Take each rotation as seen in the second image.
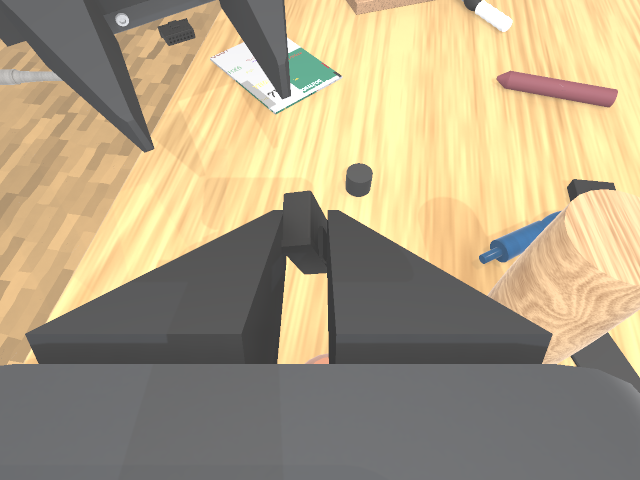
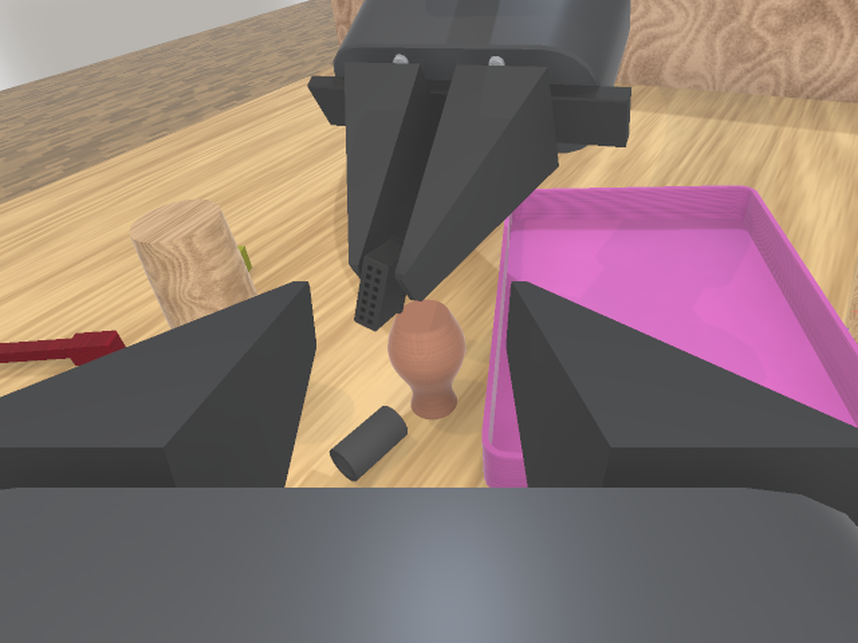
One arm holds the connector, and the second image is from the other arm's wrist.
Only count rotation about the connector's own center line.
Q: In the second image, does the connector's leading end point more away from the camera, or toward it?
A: Toward
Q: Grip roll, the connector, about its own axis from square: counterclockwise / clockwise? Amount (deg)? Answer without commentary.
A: Clockwise, 14°
